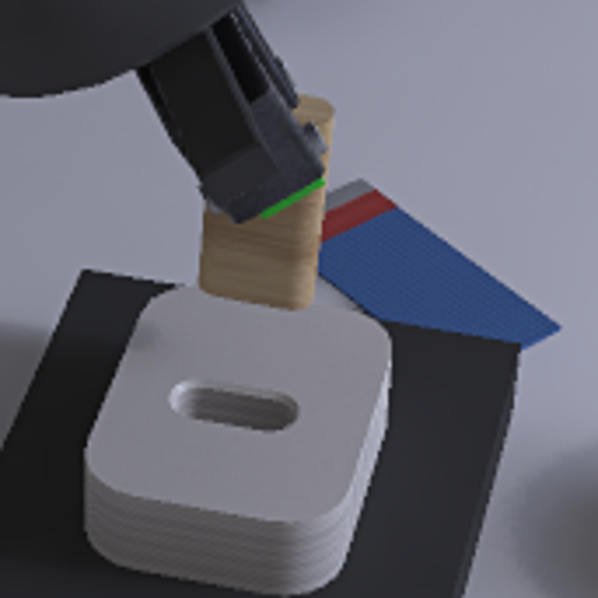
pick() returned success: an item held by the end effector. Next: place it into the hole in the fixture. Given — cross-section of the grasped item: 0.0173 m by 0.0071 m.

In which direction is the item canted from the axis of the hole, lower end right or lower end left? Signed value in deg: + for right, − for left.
-2.5
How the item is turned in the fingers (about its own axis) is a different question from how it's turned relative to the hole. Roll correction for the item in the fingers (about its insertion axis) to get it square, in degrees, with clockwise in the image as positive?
-28.1°
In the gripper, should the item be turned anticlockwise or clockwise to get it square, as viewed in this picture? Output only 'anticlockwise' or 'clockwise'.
anticlockwise
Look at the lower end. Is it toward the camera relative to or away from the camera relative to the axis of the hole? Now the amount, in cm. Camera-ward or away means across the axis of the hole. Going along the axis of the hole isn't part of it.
Away, 1.20 cm
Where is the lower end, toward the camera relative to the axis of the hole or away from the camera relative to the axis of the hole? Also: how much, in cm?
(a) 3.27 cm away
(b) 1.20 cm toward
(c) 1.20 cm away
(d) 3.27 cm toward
c
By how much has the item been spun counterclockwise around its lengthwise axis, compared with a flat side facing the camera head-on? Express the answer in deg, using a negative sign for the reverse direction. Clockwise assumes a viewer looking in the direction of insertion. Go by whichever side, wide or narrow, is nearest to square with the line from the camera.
-8.7
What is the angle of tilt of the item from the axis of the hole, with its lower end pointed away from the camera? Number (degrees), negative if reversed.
-1.2
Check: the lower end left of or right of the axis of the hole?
Right
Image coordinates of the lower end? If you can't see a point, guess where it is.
[255, 289]
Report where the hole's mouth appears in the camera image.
[234, 404]
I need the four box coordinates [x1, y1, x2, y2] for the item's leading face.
[197, 268, 313, 310]
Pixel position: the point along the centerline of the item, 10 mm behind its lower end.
[261, 234]
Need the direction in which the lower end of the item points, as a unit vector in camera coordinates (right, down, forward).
[-0.06, 0.73, 0.68]
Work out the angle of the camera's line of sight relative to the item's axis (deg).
53.0 deg
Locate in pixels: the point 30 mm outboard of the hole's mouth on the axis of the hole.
[240, 241]
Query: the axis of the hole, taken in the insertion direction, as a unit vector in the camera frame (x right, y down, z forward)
[-0.02, 0.72, 0.69]
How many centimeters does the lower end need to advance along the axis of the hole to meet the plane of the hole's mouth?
1.22 cm
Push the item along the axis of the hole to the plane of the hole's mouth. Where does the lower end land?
[252, 353]
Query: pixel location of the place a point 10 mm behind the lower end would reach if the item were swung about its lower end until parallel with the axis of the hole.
[258, 234]
